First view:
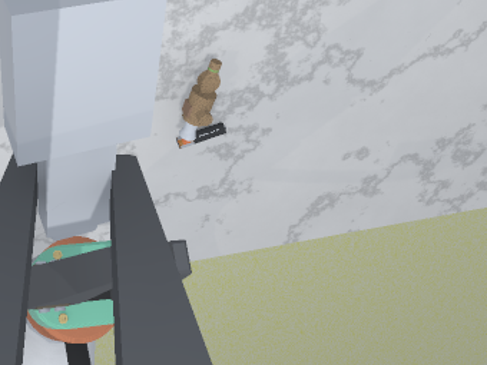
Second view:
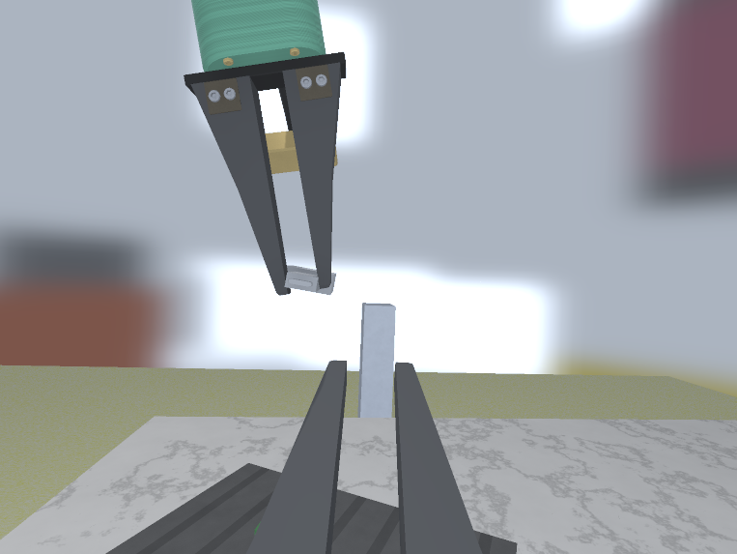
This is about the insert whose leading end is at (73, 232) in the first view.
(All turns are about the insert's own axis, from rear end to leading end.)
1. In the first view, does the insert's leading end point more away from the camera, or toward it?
Away

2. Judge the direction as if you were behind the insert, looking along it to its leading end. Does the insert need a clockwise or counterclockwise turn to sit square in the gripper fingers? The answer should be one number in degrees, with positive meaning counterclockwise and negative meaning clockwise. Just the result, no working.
-20

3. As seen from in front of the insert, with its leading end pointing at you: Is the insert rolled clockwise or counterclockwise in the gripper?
Clockwise
